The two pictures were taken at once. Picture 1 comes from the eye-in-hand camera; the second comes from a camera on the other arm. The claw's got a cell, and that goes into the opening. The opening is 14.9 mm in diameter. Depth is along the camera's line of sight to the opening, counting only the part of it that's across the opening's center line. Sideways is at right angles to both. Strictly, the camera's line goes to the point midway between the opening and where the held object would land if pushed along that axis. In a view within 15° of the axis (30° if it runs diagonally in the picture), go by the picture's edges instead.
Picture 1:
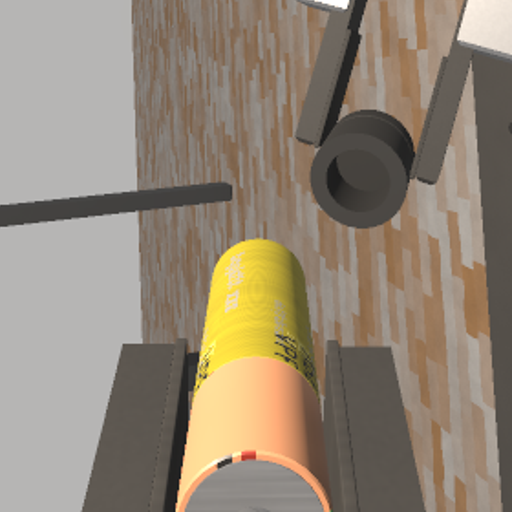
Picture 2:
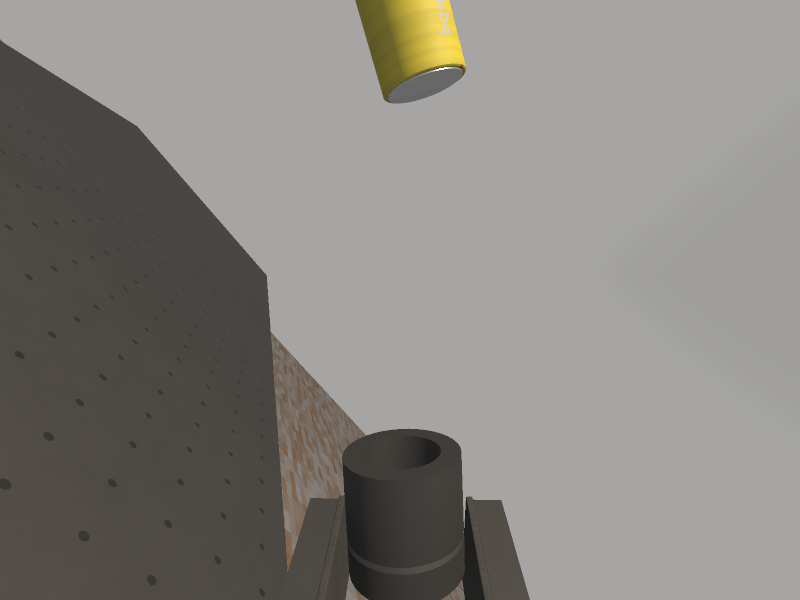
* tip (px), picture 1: (258, 283)
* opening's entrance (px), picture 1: (357, 180)
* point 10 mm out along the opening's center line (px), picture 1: (351, 195)
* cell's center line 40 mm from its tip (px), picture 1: (255, 456)
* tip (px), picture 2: (425, 87)
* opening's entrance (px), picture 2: (401, 451)
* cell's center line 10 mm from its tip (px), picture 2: (407, 23)
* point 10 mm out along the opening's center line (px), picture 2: (399, 400)
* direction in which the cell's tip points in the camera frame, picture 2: [0.29, 0.94, 0.19]
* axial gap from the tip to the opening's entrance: 64.5 mm
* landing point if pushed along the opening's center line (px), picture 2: (439, 458)
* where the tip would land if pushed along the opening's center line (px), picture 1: (332, 157)
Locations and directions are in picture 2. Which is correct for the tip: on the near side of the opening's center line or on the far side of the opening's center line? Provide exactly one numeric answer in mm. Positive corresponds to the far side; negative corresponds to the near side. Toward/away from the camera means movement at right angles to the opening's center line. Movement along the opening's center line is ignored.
-3.5
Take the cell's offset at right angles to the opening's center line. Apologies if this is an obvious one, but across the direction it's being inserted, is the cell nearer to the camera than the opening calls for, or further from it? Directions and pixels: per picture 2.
nearer
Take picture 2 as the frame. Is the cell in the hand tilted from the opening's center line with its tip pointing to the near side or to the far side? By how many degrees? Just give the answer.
far side, 5.7°
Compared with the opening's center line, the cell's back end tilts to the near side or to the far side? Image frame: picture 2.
near side
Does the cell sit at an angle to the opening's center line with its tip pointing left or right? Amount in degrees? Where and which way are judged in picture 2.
right, 14.2°
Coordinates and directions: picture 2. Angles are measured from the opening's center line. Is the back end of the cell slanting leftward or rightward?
It slants leftward.
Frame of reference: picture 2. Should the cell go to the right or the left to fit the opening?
It should go to the left.
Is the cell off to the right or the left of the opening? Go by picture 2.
It's off to the right.
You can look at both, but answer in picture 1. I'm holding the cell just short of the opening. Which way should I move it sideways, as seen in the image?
Right.
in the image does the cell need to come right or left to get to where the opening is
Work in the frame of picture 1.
right
